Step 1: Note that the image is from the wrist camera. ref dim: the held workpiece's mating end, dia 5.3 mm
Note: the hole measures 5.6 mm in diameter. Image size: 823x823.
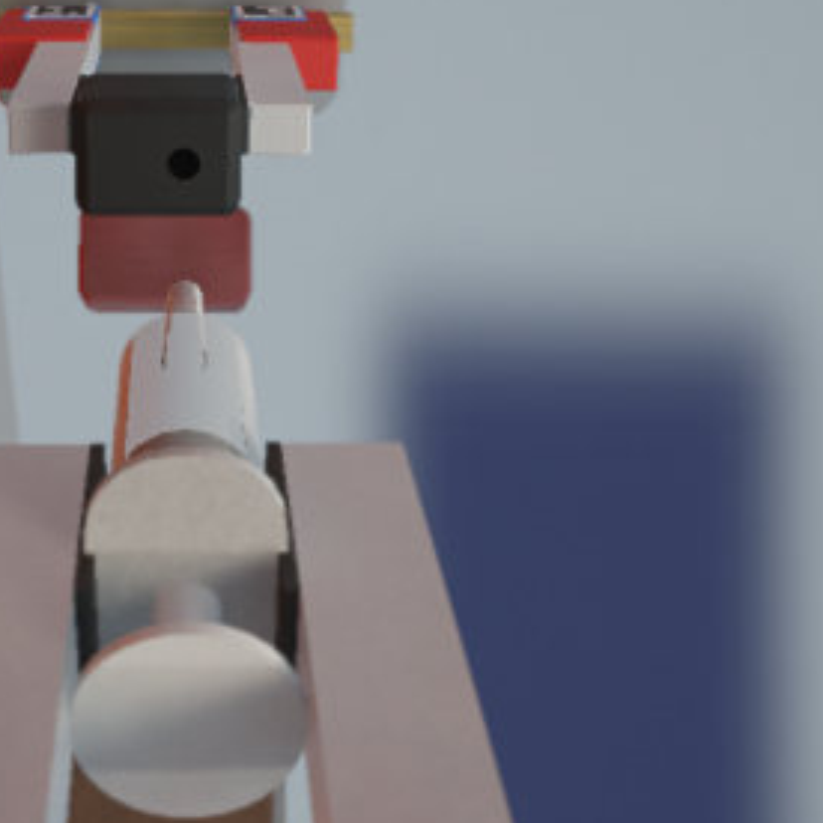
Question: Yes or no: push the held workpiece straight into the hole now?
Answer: Yes. It's lined up and straight, so guide it straight in.
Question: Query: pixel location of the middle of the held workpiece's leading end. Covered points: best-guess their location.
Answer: x=184, y=295
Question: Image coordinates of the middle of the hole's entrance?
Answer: x=183, y=164
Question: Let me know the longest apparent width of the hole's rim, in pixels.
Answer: 34 px
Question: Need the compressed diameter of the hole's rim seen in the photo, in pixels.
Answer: 32 px
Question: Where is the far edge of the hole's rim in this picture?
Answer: x=183, y=180
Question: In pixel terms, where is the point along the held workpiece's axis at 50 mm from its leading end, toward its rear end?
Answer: x=185, y=495
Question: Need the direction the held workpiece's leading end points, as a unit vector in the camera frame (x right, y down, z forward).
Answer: [-0.03, -0.49, 0.87]
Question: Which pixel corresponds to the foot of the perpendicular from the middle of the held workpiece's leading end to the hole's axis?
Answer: x=184, y=295
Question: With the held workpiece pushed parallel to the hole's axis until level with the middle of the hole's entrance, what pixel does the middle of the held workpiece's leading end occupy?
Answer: x=183, y=164
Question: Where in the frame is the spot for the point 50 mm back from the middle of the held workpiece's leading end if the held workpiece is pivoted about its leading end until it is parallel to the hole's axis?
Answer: x=185, y=495
